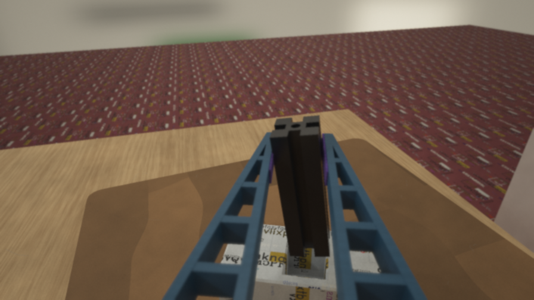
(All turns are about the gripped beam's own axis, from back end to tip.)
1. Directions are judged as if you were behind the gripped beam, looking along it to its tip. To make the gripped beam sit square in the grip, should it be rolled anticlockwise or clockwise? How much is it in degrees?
anticlockwise, 4 degrees
